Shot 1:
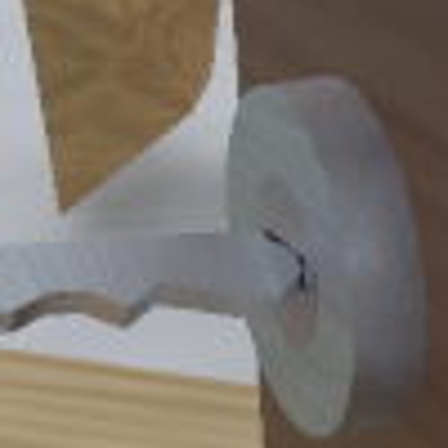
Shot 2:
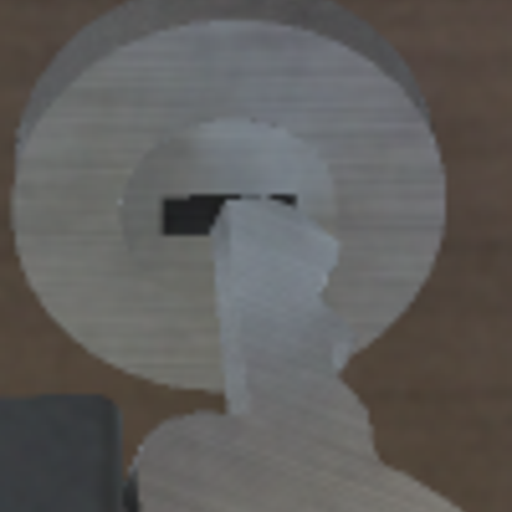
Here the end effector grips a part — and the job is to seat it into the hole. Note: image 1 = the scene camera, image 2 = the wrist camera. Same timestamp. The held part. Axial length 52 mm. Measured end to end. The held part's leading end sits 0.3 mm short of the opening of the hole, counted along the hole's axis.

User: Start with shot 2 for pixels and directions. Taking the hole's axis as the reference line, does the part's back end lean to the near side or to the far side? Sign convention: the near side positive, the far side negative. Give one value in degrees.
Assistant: +5
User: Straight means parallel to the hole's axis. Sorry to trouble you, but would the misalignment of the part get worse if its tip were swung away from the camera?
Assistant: Yes
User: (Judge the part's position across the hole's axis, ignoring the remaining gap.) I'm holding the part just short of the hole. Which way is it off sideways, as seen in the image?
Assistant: Right.
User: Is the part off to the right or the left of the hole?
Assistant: It's off to the right.
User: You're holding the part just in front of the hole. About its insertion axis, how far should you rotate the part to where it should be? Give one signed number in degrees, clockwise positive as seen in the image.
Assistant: -24°
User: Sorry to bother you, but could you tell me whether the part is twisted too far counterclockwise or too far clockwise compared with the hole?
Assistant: Clockwise
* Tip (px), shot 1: (295, 272)
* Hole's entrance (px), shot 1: (285, 260)
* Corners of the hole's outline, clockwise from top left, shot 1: (265, 227), (304, 257), (307, 294), (268, 262)
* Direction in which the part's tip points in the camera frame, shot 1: [0.97, -0.02, 0.24]
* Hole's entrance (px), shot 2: (228, 214)
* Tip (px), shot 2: (273, 217)
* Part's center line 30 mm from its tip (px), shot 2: (311, 465)
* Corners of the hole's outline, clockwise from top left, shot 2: (162, 195), (296, 193), (295, 232), (162, 235)
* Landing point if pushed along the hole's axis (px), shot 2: (273, 215)
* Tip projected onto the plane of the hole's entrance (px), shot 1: (299, 271)
